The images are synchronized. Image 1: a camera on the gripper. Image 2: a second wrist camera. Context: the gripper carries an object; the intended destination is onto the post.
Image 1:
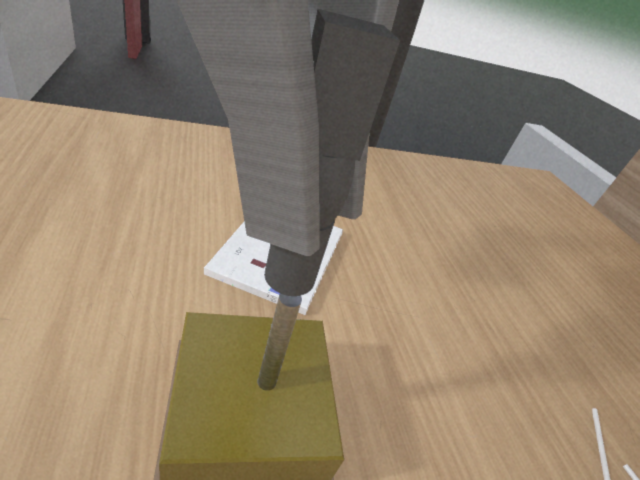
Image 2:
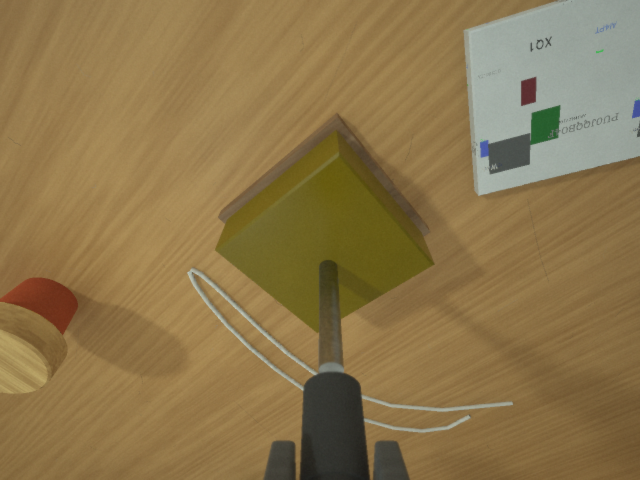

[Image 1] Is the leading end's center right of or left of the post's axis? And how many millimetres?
2 mm left
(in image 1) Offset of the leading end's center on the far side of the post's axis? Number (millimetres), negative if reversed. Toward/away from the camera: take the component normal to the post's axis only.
1
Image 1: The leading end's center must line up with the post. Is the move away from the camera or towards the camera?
towards
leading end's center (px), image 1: (289, 277)
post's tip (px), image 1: (290, 297)
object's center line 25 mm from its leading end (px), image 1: (308, 206)
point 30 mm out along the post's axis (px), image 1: (313, 216)
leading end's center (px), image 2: (332, 388)
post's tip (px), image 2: (331, 370)
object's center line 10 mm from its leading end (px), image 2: (333, 426)
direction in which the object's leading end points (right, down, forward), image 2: [0.00, -0.56, 0.83]
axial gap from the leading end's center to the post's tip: 7 mm
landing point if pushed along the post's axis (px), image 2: (331, 365)
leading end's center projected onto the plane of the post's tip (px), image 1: (285, 294)
